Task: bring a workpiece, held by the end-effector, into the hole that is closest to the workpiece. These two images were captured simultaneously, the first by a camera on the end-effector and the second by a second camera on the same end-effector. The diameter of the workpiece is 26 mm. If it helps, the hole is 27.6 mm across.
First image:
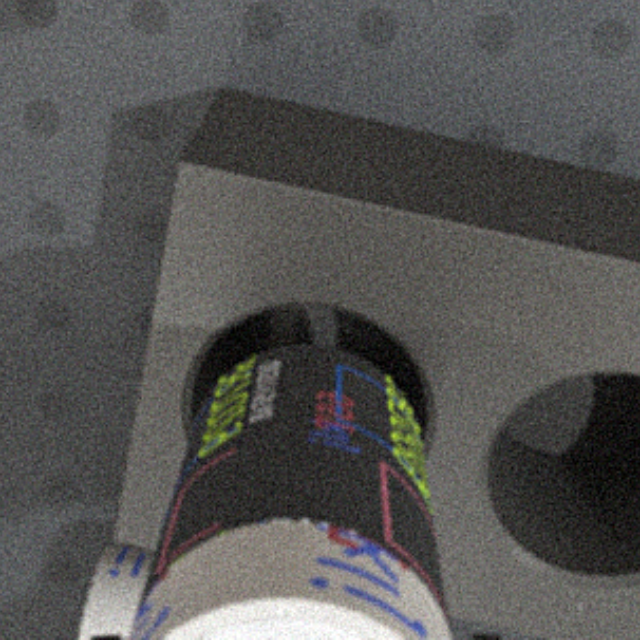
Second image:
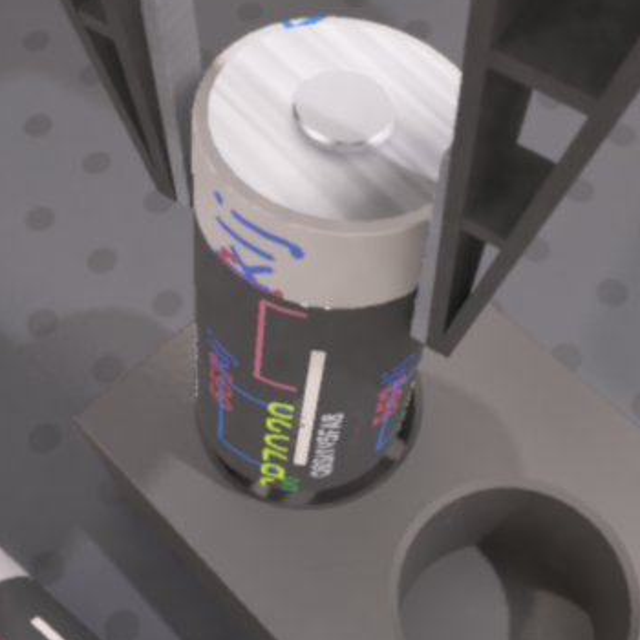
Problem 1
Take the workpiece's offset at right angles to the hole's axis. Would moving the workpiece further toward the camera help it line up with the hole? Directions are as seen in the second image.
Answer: No
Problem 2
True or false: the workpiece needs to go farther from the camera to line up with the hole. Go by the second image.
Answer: True
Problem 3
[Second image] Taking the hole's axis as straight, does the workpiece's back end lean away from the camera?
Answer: Yes
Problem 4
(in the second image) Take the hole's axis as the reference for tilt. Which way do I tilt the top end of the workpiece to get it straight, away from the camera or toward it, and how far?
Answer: Toward the camera, 4 degrees
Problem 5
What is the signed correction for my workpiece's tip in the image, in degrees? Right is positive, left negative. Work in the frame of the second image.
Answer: 9°
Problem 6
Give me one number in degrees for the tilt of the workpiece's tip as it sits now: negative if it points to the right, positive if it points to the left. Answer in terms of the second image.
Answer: +9°
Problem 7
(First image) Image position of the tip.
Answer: (305, 453)
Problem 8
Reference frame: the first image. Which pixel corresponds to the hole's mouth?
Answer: (307, 416)
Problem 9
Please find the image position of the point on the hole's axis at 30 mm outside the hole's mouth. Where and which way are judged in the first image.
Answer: (276, 598)
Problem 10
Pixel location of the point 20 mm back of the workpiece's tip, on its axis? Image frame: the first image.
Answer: (299, 547)
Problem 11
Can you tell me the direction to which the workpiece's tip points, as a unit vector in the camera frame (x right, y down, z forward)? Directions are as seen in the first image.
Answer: [0.01, -0.17, 0.99]
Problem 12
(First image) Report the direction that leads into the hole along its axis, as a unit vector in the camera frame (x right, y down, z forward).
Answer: [0.07, -0.32, 0.95]
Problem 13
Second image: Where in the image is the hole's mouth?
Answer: (309, 400)
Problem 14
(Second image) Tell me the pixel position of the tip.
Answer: (299, 397)
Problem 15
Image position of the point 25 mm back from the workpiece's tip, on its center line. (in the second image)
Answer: (317, 281)
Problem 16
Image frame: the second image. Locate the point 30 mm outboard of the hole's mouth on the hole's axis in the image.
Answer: (291, 283)
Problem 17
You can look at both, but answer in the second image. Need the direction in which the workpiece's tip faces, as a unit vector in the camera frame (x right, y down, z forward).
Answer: [-0.11, 0.56, 0.82]
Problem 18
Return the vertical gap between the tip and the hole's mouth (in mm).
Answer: 5
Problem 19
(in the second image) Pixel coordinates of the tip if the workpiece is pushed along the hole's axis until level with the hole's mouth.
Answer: (302, 411)
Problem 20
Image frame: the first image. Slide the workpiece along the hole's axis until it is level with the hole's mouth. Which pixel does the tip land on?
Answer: (309, 430)
